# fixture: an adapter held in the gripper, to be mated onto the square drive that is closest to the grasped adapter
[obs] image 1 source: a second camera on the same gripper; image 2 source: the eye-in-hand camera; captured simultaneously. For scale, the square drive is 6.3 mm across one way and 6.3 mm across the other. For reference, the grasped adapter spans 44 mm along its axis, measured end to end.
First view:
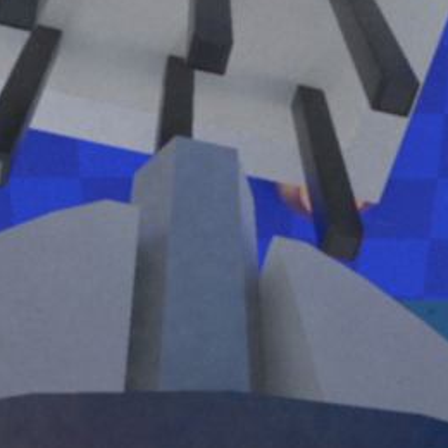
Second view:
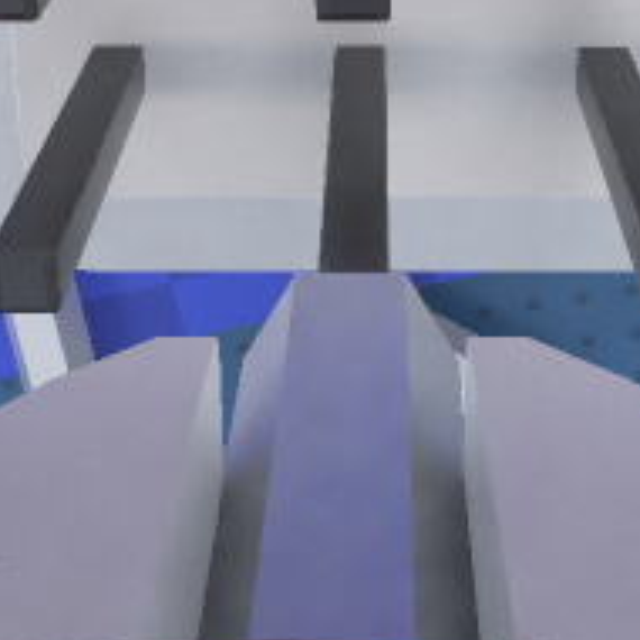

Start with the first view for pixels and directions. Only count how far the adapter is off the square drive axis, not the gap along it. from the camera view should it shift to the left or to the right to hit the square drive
to the right

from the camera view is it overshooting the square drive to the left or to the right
to the left

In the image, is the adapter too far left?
Yes

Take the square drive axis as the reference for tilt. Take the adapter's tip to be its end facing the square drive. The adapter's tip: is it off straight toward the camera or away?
Toward, by 2°.

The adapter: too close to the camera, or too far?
Too far

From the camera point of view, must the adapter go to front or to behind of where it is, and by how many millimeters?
To front, 7.4 mm

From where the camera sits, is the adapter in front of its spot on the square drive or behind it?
behind
